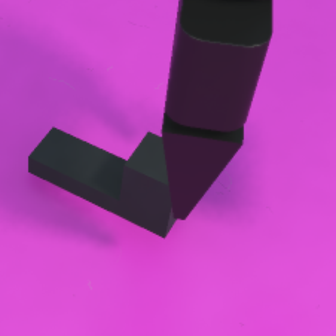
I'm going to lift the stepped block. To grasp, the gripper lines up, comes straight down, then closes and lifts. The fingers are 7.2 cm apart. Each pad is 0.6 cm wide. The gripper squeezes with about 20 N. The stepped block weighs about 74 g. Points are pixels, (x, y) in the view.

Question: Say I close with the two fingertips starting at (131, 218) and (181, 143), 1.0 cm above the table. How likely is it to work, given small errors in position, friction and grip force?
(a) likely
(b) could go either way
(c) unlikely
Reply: a
